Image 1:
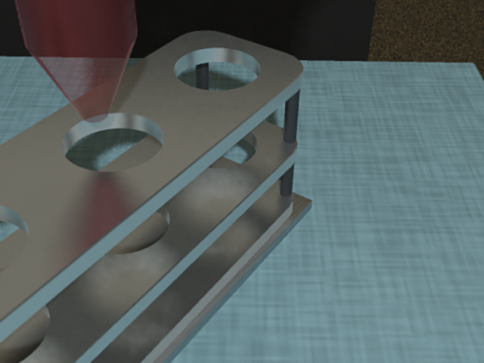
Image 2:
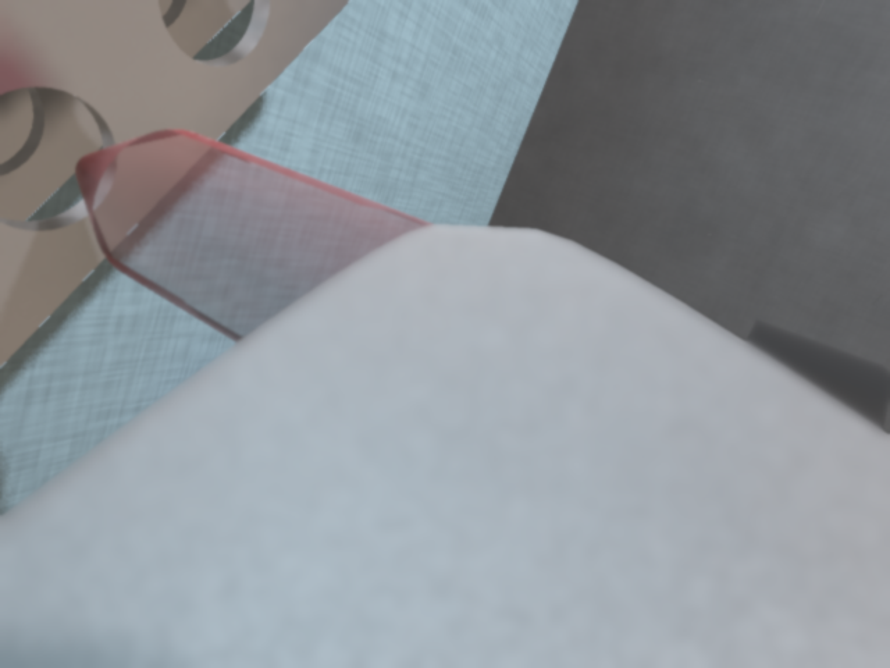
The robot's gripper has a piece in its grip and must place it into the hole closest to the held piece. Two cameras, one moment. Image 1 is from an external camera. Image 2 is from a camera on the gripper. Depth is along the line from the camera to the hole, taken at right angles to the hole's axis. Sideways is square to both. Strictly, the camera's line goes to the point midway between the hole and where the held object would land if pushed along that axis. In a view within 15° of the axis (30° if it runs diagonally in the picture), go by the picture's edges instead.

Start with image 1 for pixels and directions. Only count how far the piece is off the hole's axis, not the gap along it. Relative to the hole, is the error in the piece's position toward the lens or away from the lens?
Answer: Toward the lens
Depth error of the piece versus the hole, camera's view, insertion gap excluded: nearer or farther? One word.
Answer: nearer
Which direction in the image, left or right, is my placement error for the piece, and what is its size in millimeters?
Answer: Left, 4 mm
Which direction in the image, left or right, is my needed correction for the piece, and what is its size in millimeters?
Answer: Right, 4 mm
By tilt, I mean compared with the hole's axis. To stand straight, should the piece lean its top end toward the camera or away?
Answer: away
